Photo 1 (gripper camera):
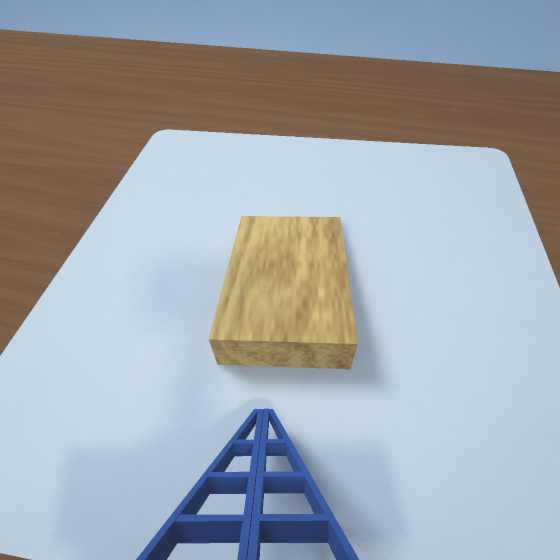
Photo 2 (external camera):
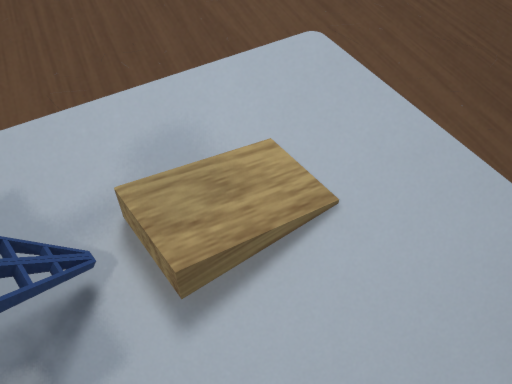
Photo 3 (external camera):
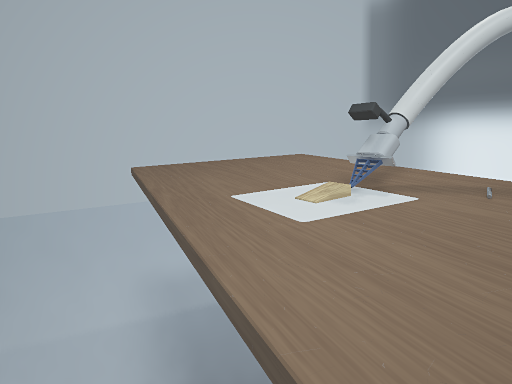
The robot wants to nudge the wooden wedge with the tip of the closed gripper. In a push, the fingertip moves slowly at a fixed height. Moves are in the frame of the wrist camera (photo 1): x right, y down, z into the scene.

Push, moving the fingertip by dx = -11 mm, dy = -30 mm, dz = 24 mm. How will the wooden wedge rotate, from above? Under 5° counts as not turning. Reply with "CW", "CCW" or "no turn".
CW

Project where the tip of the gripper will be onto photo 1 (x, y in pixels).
[241, 324]

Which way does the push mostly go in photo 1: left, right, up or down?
up

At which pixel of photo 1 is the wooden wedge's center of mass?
[286, 292]

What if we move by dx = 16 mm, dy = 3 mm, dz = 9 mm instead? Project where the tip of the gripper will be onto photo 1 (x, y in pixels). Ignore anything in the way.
[304, 412]

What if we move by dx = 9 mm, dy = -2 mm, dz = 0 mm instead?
[287, 407]
